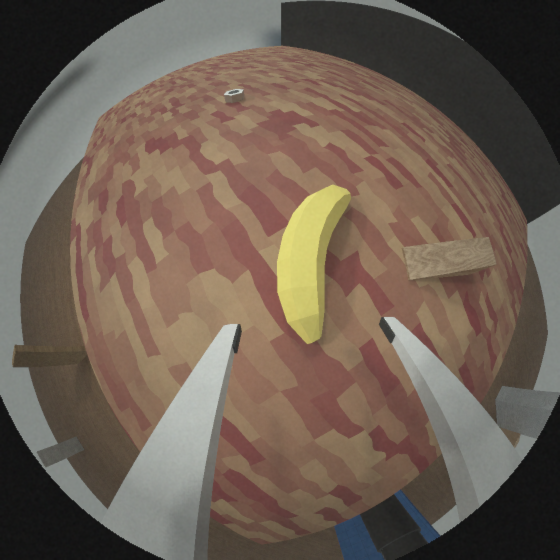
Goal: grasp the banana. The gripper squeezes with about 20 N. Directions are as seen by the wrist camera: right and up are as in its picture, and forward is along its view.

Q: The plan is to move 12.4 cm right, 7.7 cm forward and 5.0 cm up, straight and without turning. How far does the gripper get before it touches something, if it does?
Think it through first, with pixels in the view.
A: Path of the gripper's tip: (314, 326) to (414, 252)
Height above the table: 5.8 cm to -0.7 cm
After 10.8 cm, a finger hits the wooden wedge at (432, 267).
Answer: About 10.8 cm

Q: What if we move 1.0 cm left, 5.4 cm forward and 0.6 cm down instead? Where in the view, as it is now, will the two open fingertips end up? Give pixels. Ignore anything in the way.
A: (243, 316) and (332, 314)

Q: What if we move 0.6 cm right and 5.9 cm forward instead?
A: (264, 308) and (349, 305)

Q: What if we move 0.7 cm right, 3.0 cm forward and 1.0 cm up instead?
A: (261, 299) and (366, 295)

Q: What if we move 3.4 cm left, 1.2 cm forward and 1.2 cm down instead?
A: (189, 339) and (309, 341)
